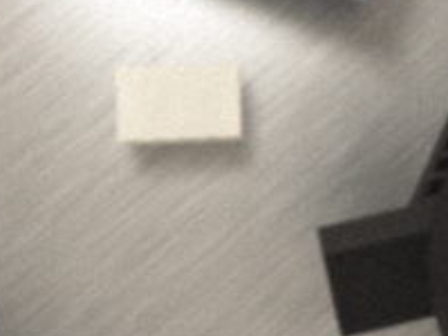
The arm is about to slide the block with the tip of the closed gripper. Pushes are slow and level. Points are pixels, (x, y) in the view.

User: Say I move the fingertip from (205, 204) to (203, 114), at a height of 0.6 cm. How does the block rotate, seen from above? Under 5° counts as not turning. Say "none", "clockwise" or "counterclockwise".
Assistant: counterclockwise
